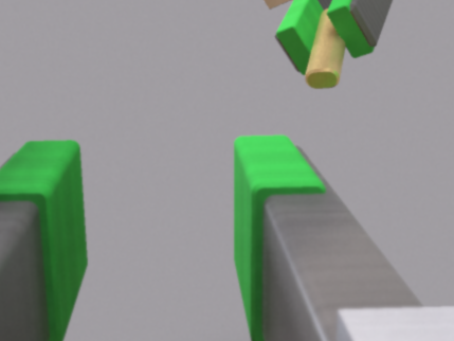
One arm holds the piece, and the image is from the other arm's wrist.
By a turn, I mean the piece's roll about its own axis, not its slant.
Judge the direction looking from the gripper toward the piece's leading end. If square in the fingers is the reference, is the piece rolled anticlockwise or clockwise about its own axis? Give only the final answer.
Anticlockwise
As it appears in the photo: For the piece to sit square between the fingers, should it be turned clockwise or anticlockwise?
Anticlockwise
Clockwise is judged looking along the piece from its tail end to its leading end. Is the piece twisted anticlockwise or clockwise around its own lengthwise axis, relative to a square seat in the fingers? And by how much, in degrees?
21 degrees anticlockwise
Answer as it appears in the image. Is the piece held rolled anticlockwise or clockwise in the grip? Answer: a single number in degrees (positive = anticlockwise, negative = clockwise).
-21
